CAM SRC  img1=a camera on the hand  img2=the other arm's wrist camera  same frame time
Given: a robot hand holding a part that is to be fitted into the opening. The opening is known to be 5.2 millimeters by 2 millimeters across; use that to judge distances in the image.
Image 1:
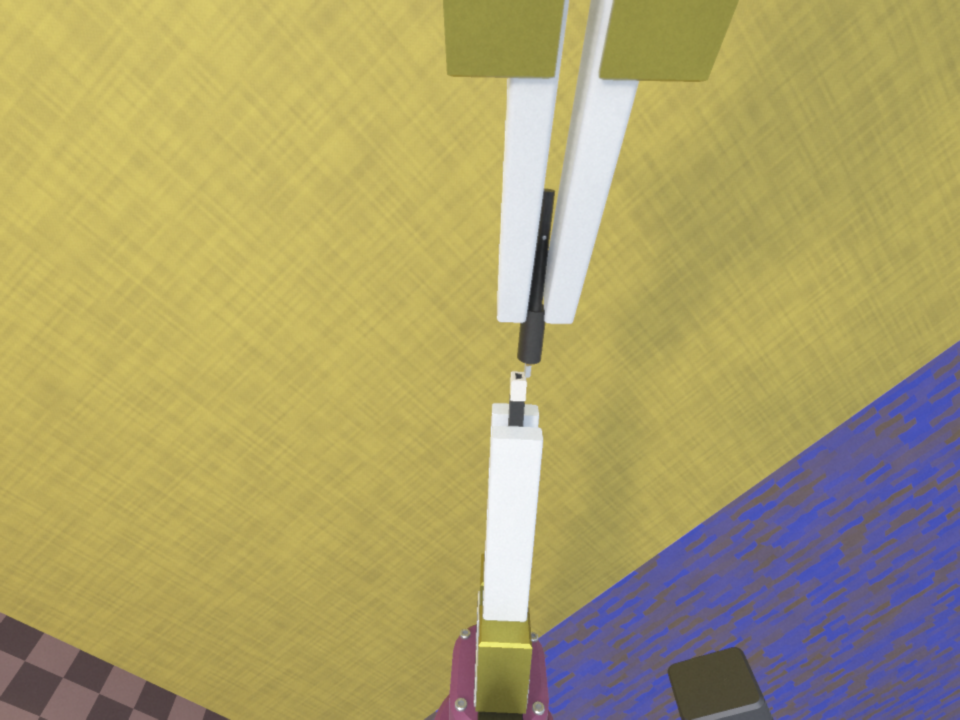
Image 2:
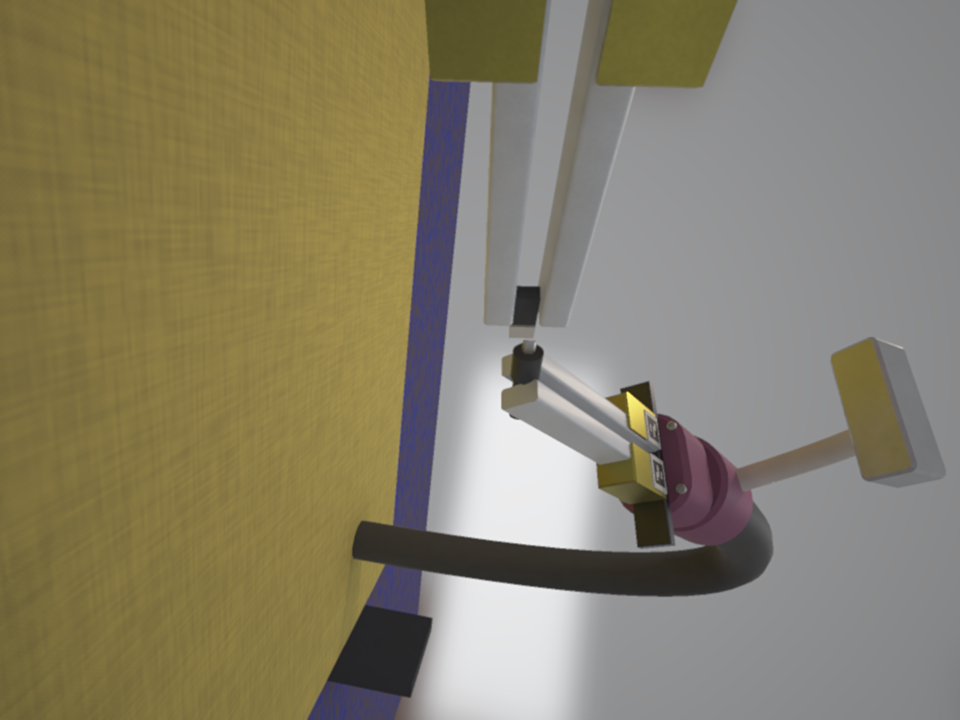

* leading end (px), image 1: (527, 375)
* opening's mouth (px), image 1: (518, 376)
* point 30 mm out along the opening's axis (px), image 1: (524, 288)
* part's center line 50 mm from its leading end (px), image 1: (544, 218)
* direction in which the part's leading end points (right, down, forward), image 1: [-0.06, 0.91, 0.40]
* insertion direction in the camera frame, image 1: [-0.03, 0.92, 0.39]
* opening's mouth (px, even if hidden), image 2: (520, 332)
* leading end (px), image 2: (529, 342)
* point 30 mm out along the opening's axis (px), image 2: (514, 374)
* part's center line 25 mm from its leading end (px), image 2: (524, 378)
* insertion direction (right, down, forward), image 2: [0.02, -0.48, -0.88]
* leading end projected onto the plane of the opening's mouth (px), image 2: (530, 339)
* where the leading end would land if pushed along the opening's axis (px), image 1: (526, 380)
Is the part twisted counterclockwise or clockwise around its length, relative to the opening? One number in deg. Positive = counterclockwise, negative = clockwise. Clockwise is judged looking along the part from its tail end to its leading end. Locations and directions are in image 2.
2
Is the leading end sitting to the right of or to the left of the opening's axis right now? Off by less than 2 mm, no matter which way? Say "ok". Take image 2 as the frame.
right
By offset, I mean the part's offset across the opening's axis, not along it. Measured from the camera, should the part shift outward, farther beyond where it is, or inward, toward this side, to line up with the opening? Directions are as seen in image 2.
Outward
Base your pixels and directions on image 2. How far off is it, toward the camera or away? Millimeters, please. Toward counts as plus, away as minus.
+2.0 mm
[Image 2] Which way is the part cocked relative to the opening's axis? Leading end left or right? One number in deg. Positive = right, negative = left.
-1
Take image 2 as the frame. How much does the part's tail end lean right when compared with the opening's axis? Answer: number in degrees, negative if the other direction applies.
1
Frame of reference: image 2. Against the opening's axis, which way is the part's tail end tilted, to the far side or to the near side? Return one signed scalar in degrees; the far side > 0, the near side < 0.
-2
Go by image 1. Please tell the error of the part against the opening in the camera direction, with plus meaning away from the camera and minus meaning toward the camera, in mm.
-2.9 mm
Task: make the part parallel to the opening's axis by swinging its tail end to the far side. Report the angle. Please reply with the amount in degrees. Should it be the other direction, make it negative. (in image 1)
1
